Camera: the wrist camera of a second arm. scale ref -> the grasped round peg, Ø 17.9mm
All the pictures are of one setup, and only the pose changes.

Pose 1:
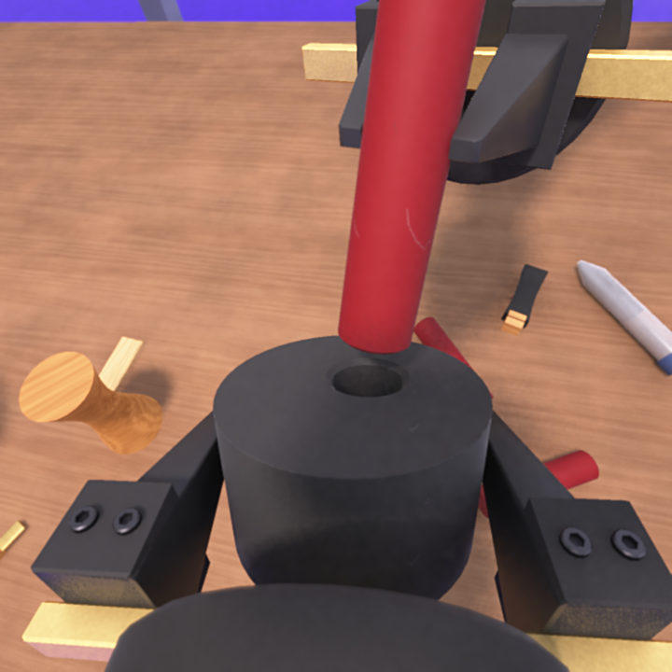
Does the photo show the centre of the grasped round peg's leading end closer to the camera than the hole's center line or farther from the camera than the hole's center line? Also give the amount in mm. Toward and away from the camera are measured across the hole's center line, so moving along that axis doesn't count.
closer, 1 mm
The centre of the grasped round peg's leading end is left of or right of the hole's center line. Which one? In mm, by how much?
right, 1 mm
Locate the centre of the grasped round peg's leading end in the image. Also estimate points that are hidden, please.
(373, 338)
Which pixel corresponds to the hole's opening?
(367, 375)

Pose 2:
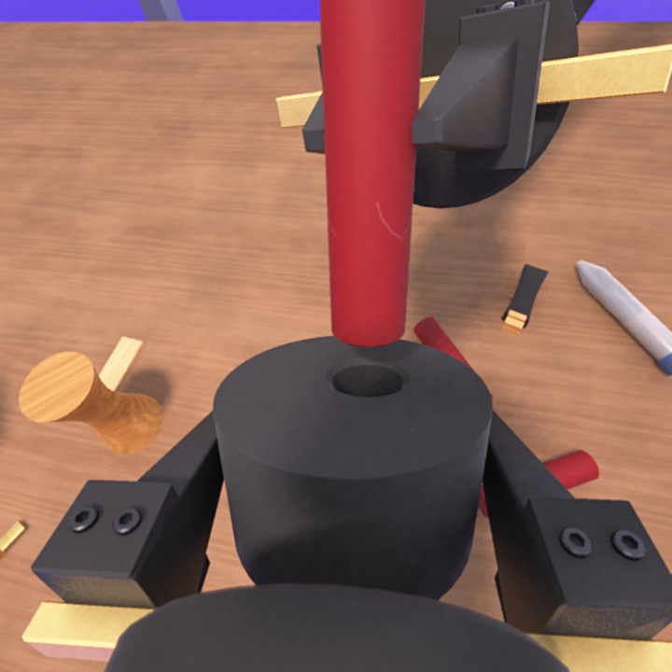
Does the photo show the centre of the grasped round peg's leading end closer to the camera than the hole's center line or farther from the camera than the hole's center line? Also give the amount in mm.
0 mm
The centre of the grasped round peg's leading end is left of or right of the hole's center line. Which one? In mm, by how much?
0 mm
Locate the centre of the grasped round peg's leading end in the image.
(368, 332)
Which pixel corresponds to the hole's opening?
(367, 375)

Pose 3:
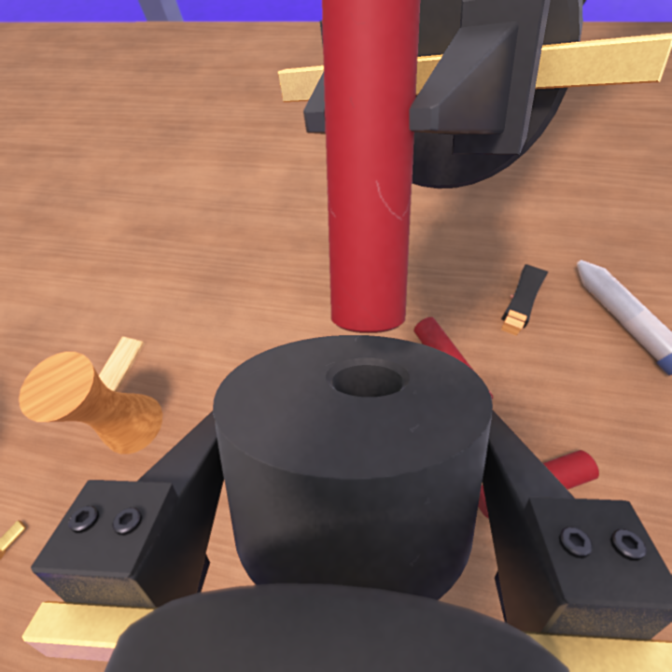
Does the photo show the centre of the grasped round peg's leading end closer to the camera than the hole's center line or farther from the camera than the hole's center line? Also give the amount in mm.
0 mm
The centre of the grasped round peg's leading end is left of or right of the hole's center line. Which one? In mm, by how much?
0 mm
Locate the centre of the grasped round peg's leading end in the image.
(368, 321)
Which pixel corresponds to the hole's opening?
(367, 375)

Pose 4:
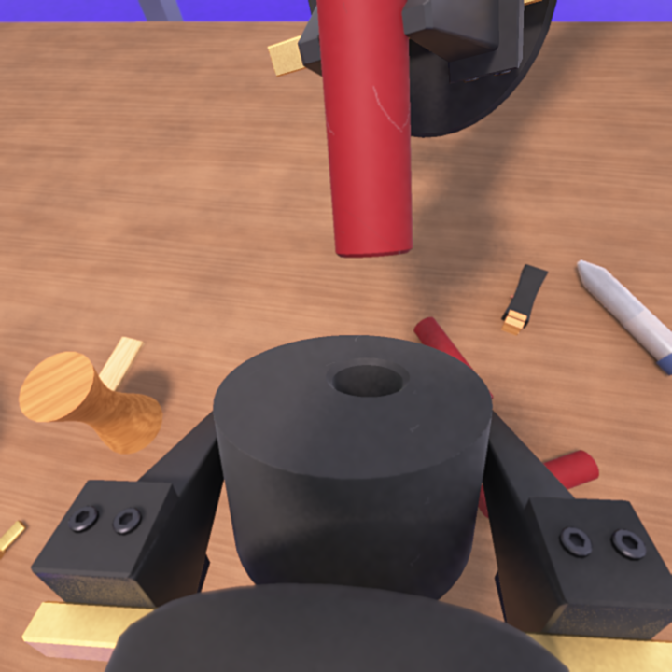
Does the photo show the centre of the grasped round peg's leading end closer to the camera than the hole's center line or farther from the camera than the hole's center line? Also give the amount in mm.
farther, 3 mm
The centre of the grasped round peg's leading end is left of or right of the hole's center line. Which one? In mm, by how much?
right, 1 mm
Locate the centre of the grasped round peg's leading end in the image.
(373, 254)
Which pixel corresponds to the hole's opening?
(367, 375)
